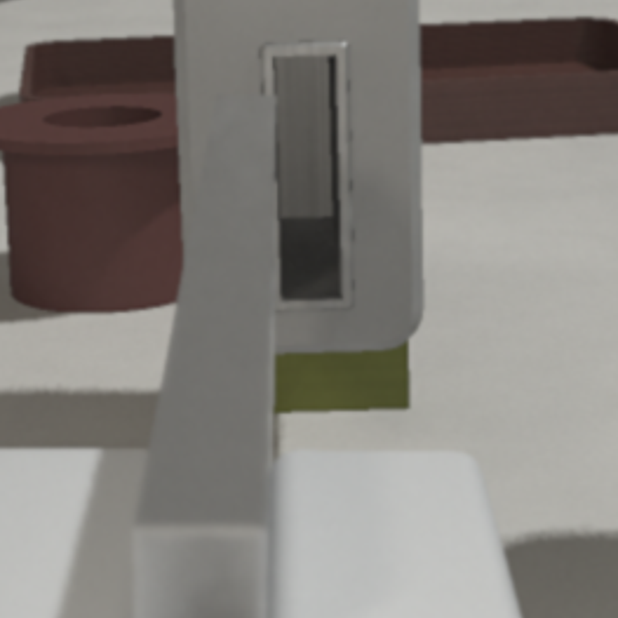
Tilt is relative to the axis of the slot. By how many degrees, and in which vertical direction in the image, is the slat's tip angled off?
2° up

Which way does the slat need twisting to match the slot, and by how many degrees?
Counterclockwise, 2°

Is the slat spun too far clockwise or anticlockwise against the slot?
clockwise

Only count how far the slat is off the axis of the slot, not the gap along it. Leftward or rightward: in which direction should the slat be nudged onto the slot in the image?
Rightward

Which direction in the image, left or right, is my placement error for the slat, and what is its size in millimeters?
Left, 6.4 mm
